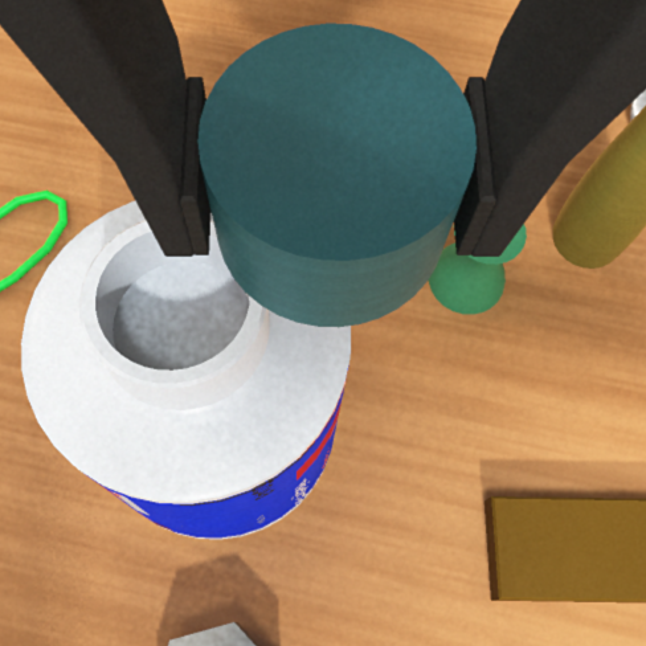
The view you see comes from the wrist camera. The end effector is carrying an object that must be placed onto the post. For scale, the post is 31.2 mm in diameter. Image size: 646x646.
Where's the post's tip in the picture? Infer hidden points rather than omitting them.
[172, 296]
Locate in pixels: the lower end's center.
[330, 220]
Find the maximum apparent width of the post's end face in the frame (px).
182
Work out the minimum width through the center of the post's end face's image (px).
165
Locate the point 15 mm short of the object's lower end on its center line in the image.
[334, 169]
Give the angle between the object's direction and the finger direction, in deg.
0
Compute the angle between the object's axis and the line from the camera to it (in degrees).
28
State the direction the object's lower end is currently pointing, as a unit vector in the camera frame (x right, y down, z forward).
[0.01, 0.36, 0.93]
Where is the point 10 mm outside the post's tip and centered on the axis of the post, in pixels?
[163, 271]
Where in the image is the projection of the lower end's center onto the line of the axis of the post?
[160, 264]
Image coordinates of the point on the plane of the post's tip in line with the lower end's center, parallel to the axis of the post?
[327, 256]
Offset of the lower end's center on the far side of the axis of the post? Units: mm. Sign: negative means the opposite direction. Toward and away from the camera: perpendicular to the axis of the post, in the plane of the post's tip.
4
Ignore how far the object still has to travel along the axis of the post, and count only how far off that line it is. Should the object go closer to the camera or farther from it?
Closer
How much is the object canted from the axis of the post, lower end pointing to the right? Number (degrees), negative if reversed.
0
